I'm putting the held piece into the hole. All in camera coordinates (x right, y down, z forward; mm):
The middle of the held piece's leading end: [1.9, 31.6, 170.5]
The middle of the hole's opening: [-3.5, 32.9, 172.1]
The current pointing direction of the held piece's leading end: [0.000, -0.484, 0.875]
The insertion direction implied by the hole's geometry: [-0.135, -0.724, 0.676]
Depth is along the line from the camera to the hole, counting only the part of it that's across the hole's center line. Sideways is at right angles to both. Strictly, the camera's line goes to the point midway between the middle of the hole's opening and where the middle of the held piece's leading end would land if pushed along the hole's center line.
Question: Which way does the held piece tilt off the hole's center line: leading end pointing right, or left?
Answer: right

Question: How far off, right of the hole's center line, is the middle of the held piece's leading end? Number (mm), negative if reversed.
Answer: 5.4

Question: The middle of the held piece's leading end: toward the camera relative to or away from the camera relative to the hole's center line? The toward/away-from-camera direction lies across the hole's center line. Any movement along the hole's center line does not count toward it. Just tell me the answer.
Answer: toward

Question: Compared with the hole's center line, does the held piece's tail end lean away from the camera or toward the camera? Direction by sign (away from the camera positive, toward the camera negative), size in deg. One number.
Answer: -18.7
